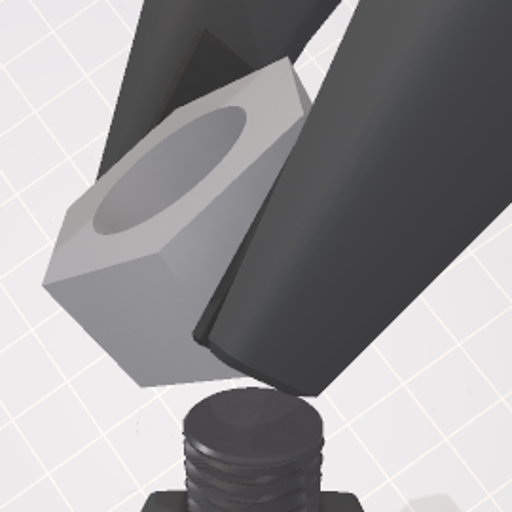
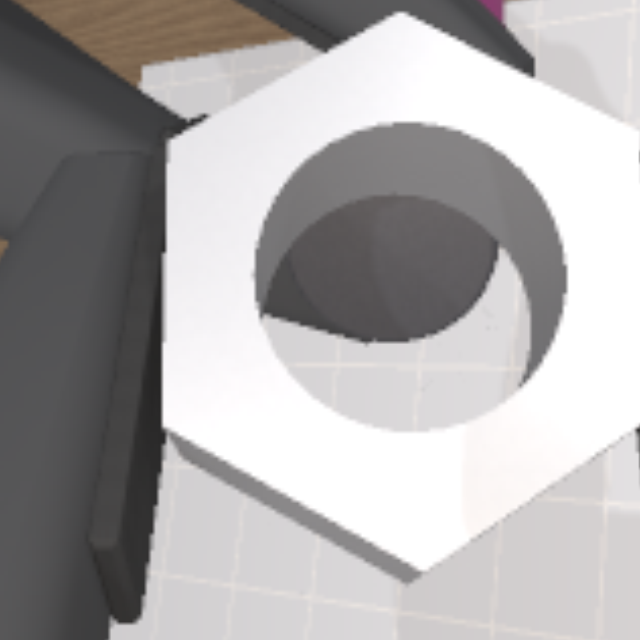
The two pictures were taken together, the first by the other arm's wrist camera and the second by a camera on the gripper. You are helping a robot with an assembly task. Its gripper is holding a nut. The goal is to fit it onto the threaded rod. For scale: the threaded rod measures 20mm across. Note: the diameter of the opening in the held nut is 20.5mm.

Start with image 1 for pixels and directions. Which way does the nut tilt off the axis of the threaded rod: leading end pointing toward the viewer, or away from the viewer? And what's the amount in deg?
11° away
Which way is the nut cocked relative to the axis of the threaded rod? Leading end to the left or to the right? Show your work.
Leading end at [250, 285]
10 mm back along its center line: [203, 220]
If it were straight, that would be at [250, 202]
The difference has a component of 46.7 px to the left
At about 8.72 px/mm, that's 46.7 / 8.72 = 5.4 mm
Its tail end leans asin(5.4 / 10) = 33° that way, so its leading end points to the right
=> right
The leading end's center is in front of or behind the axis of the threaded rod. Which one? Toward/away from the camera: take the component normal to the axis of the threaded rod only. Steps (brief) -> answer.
Image 1: leading end at [250, 285], threaded rod at [253, 419]
Image 2: leading end at [397, 325], threaded rod at [389, 241]
Let g be the gap along the axis, d the offset away from image 1's camera, and s the offset to the right in image 1
s ≈ -0.5 mm
In image 1 it looks 16.5 mm out along the axis: 0.85 g + 0.53 d = 16.5
In image 2 it looks 1.8 mm across the axis (right is positive): 0.96 d - 0.28 s = 1.8
Solving: g = 18.3 mm, d = 1.7 mm
=> behind
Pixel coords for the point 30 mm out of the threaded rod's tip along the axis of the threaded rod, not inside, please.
[255, 191]
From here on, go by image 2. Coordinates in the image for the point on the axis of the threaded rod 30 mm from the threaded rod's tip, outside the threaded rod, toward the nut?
[361, 383]
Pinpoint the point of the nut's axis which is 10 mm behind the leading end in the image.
[405, 295]
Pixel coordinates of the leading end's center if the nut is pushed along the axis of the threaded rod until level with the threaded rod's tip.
[410, 246]
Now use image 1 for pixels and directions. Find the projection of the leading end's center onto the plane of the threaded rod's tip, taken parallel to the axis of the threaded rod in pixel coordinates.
[250, 412]
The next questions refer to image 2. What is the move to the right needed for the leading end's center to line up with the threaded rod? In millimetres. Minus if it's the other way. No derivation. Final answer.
-1.8
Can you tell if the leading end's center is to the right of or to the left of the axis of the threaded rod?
right
